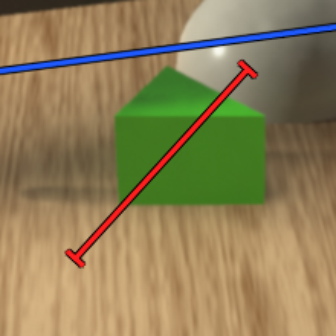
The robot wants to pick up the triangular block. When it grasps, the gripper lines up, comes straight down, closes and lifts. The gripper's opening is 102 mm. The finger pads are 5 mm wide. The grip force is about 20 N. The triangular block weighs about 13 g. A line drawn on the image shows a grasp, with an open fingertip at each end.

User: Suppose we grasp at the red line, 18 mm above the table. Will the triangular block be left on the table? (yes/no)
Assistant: no
